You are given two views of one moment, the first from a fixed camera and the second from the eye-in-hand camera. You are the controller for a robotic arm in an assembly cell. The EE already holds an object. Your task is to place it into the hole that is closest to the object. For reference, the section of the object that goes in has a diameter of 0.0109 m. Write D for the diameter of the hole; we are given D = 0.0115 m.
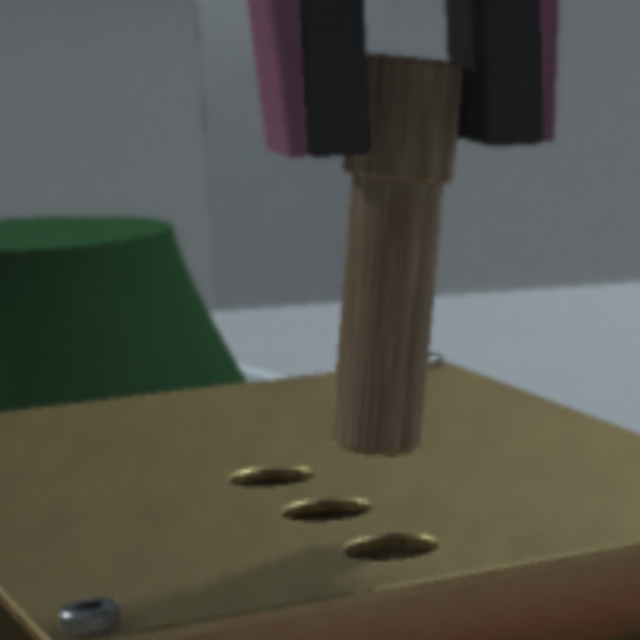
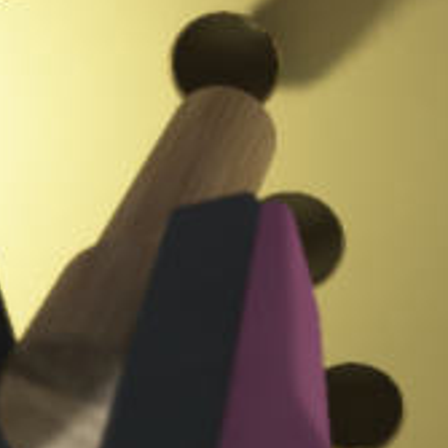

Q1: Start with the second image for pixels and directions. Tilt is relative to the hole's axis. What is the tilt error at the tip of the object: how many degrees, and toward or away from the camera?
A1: 5° toward the camera
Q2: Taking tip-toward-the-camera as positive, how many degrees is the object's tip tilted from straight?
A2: 5 degrees
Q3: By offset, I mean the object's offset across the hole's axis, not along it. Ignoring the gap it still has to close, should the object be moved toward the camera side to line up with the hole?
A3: Yes
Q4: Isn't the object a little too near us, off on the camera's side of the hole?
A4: No
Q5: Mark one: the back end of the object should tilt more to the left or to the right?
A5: right
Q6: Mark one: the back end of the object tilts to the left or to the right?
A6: left
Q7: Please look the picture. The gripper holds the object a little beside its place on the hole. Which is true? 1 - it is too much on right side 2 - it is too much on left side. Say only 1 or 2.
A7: 1
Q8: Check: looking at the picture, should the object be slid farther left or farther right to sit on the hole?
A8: Farther left
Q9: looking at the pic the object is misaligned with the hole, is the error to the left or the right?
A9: to the right
